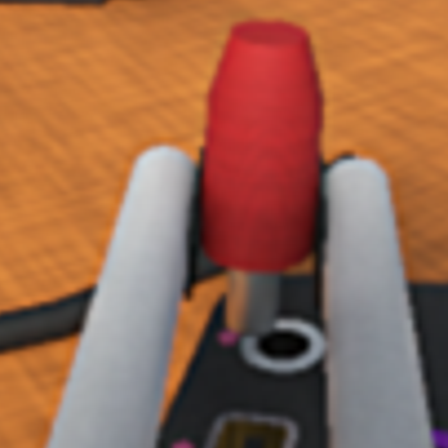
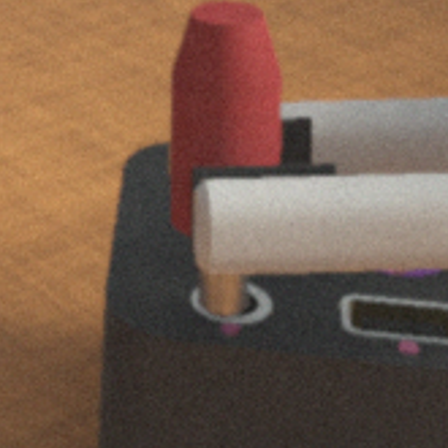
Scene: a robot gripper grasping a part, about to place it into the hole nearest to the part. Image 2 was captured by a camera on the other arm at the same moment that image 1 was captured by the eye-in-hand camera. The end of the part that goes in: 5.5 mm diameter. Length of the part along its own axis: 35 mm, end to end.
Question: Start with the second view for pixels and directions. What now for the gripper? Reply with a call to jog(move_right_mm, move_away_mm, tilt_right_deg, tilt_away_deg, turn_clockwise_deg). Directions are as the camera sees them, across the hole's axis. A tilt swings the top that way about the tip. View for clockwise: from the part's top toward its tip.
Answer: jog(0.9, 3.7, 3, -3, 0)
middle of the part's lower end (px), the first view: [251, 327]
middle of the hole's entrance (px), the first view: [283, 344]
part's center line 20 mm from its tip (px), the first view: [261, 169]
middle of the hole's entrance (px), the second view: [231, 301]
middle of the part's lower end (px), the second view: [223, 308]
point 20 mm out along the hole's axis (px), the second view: [243, 145]
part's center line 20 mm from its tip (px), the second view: [225, 144]
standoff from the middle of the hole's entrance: 1.3 mm
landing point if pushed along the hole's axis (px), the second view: [222, 318]
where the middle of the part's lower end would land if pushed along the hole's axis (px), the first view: [251, 336]

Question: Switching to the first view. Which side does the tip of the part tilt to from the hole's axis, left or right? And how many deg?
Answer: 4° left
